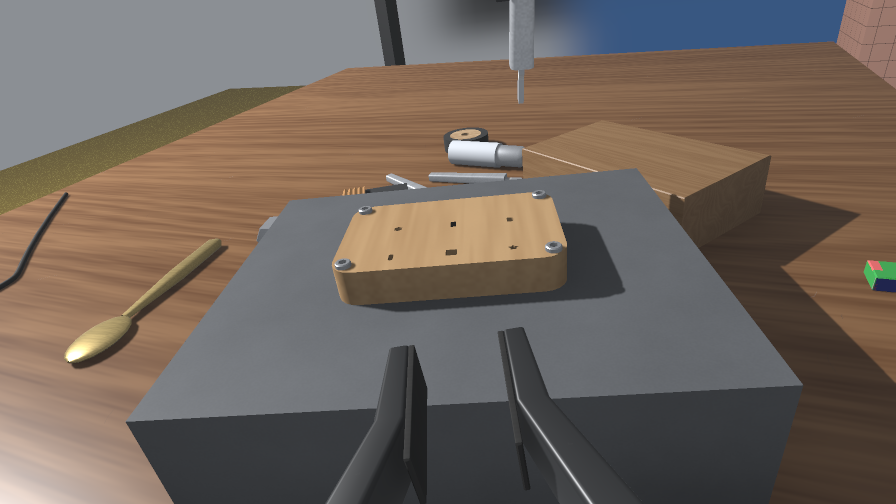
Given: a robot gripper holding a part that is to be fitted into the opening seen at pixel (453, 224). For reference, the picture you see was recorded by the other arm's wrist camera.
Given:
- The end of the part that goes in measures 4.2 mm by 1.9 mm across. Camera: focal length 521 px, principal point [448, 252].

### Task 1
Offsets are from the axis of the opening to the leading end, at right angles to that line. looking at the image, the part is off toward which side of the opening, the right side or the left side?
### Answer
the right side

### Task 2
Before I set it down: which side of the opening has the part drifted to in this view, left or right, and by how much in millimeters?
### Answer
Right, 31.3 millimeters

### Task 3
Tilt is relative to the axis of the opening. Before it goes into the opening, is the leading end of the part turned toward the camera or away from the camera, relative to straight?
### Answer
away

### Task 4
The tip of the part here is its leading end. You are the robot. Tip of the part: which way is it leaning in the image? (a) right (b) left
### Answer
b

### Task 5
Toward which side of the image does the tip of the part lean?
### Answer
Left
